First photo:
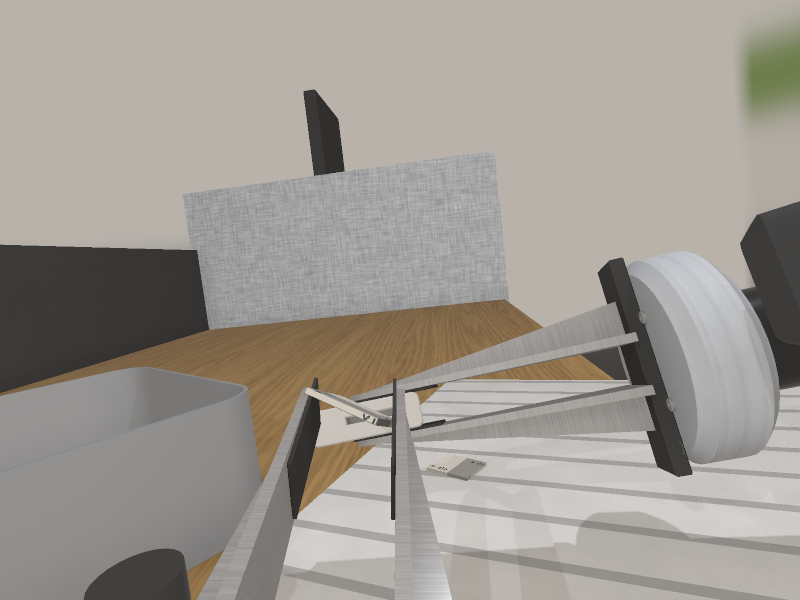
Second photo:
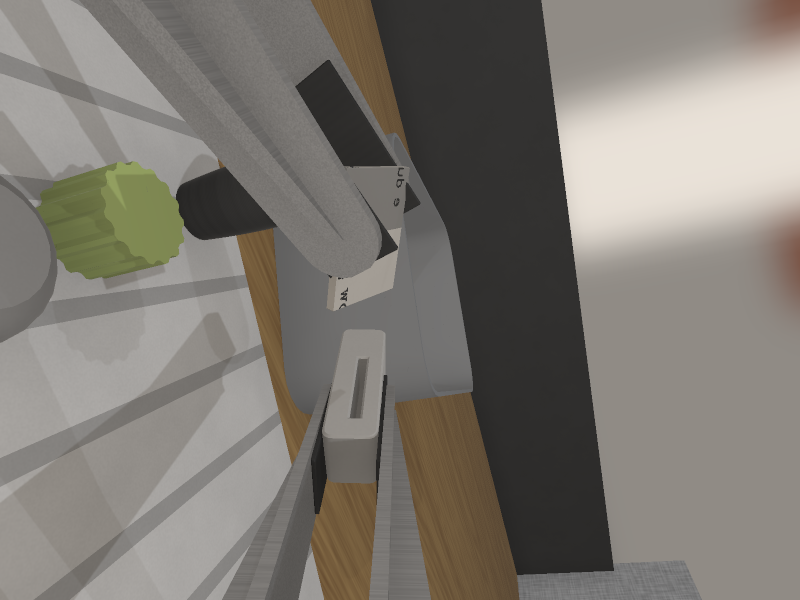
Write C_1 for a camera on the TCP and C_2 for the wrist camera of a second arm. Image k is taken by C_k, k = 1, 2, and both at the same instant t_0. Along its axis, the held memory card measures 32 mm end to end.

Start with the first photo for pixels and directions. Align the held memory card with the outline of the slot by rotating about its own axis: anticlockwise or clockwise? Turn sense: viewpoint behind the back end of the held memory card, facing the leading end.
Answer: anticlockwise
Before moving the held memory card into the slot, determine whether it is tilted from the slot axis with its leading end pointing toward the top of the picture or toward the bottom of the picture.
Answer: down
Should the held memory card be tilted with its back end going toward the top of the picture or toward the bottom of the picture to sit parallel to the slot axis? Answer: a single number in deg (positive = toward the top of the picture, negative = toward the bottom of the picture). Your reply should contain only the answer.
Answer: -5
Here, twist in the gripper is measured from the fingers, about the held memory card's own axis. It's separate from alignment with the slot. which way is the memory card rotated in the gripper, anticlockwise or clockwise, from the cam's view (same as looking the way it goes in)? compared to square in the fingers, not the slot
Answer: clockwise
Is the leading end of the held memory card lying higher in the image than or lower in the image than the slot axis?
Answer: higher
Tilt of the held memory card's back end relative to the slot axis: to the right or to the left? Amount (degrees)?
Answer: left, 11°
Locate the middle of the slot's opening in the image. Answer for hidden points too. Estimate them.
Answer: [375, 415]
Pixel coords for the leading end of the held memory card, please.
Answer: [371, 412]
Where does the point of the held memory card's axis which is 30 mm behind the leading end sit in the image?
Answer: [342, 406]
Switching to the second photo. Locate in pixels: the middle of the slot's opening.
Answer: [359, 384]
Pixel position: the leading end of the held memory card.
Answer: [362, 298]
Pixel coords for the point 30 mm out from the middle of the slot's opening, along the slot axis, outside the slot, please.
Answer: [355, 295]
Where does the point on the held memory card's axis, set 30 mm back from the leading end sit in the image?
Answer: [376, 176]
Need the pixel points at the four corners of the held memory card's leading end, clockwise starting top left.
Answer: [326, 309], [386, 286], [392, 288], [333, 312]
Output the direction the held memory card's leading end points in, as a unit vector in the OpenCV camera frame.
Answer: [-0.14, 0.92, 0.37]
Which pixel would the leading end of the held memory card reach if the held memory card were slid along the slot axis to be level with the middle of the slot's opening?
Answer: [365, 387]
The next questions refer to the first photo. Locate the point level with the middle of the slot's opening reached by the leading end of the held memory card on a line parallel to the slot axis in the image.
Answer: [377, 410]
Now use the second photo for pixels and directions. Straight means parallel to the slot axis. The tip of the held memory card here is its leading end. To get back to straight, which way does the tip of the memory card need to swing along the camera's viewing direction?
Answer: Away from the camera
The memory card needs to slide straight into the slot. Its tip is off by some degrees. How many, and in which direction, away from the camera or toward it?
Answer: 9 degrees, toward the camera.
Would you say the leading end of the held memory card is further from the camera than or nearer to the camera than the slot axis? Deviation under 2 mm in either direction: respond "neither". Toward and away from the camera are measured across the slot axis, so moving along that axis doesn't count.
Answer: neither
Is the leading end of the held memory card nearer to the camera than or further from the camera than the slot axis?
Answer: nearer
